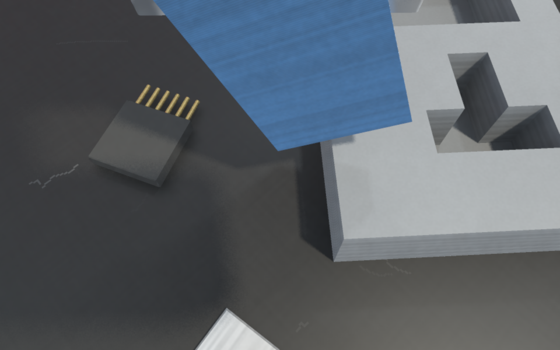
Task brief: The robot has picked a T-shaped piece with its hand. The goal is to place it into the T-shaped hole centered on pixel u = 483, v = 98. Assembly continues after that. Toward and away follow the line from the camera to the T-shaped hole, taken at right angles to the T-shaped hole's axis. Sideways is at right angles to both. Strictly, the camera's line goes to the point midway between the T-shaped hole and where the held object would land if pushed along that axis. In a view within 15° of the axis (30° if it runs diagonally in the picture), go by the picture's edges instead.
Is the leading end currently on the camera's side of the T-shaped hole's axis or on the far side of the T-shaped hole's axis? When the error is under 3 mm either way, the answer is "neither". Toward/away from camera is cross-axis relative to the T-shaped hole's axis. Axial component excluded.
Camera's side
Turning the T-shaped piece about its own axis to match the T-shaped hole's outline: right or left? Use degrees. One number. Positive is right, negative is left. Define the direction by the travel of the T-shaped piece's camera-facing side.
2
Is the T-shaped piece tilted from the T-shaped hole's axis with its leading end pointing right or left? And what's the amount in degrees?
Right, 19 degrees
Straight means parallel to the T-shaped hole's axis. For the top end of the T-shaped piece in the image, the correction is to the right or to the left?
right
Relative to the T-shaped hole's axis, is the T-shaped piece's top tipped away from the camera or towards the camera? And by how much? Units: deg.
Towards, 11 degrees
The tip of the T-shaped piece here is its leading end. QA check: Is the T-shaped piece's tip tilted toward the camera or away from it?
The tip is tilted 11° away from the camera.
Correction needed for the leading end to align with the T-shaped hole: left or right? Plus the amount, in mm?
Right, 32.9 mm
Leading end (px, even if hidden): [337, 85]
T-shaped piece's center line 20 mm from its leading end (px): [309, 21]
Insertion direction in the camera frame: [0.00, 0.45, 0.89]
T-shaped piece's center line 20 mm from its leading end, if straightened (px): [350, 14]
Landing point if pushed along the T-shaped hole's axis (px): [331, 116]
